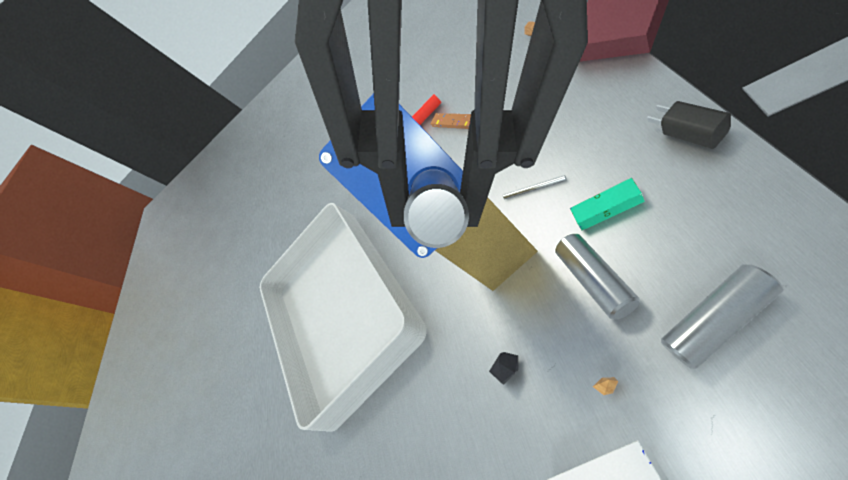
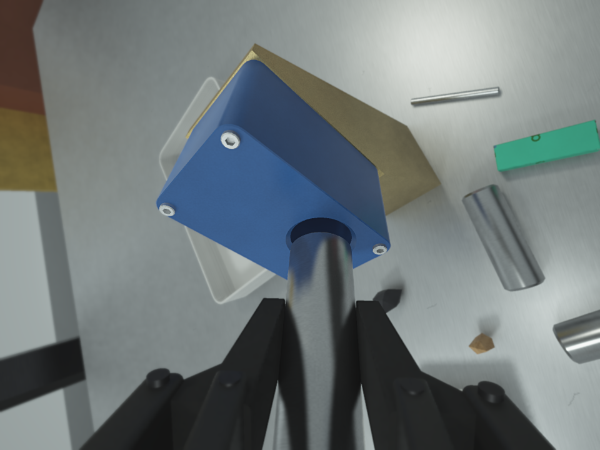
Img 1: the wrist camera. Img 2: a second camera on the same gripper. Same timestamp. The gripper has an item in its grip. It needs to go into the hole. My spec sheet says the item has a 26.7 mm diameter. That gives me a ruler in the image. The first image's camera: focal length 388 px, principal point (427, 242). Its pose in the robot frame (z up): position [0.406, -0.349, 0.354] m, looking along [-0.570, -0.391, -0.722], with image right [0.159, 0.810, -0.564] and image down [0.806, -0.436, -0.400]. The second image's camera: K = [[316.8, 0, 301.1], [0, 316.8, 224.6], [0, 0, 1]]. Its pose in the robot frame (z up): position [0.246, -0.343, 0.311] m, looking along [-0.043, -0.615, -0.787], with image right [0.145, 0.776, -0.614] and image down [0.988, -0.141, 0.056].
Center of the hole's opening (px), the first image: (433, 192)
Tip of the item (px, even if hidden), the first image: (433, 192)
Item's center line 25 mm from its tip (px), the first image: (434, 198)
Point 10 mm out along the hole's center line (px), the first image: (433, 195)
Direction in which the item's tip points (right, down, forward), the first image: [0.00, -0.25, 0.97]
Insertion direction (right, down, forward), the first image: [0.00, -0.25, 0.97]
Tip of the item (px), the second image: (320, 248)
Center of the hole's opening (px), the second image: (320, 241)
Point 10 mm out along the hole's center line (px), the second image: (320, 260)
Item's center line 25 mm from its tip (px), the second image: (320, 299)
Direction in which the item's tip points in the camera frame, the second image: [0.05, -0.74, 0.67]
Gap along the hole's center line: 4.3 mm
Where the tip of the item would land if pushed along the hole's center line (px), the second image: (320, 241)
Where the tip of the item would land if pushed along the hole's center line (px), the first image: (433, 191)

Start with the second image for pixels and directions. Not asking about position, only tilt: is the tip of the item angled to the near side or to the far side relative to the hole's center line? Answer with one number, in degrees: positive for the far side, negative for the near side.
0

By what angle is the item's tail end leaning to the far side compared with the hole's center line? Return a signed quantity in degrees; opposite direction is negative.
0

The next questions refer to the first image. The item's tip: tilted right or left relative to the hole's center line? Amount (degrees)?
0°
